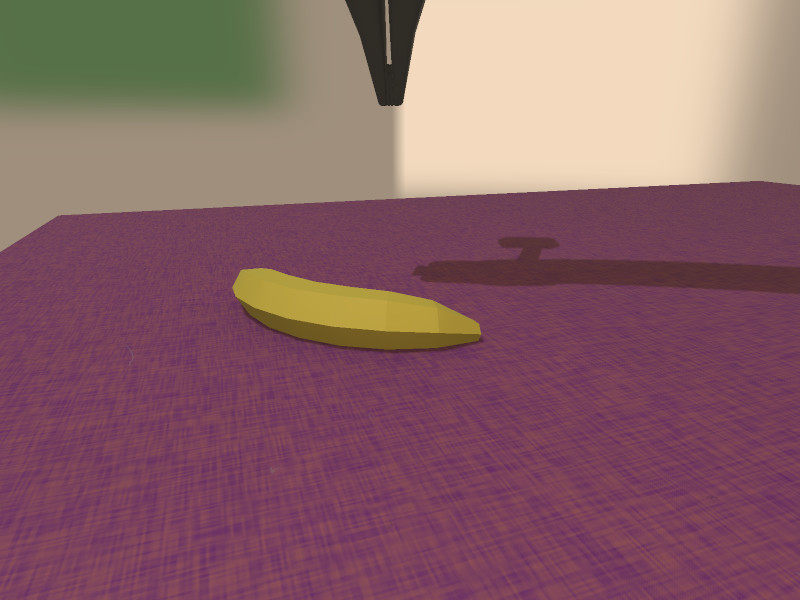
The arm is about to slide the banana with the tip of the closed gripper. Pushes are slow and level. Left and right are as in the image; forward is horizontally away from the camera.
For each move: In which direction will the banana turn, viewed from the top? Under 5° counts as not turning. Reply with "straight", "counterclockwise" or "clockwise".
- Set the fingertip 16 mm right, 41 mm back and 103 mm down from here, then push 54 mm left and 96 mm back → clockwise
